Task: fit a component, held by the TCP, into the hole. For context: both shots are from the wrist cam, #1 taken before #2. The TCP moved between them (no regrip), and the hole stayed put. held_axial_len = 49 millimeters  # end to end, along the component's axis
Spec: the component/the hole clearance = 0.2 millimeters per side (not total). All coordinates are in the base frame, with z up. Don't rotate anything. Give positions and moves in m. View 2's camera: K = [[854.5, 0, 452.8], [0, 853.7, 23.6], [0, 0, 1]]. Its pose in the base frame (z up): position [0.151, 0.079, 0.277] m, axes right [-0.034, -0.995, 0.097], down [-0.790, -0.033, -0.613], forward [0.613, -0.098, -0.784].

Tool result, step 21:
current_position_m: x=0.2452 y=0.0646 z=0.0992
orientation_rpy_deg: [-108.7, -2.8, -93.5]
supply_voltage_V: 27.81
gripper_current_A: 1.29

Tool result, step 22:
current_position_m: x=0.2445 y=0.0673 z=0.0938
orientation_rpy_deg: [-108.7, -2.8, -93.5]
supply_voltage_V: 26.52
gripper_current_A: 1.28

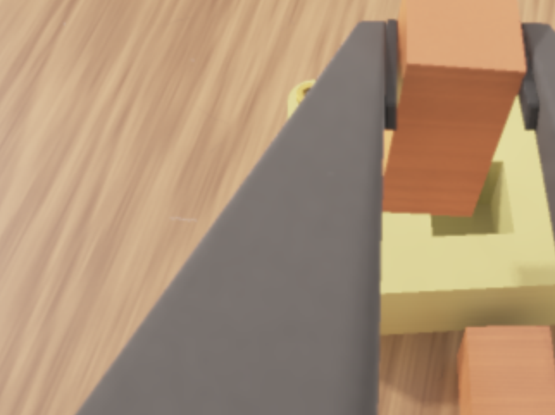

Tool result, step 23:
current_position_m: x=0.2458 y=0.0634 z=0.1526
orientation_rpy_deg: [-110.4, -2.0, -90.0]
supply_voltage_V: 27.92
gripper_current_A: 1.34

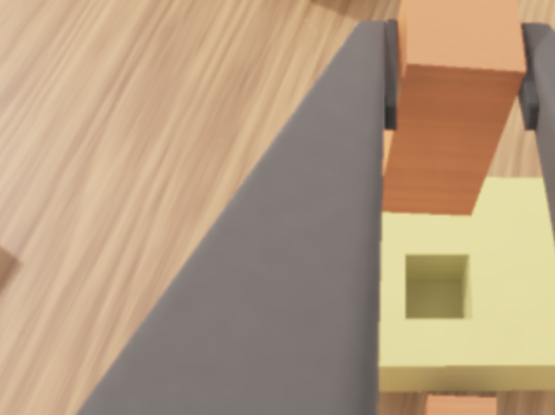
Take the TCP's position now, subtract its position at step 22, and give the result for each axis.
x=0.0013 y=-0.0039 z=0.0588

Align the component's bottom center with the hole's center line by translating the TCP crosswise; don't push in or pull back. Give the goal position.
x=0.2550 y=0.0527 z=0.1526
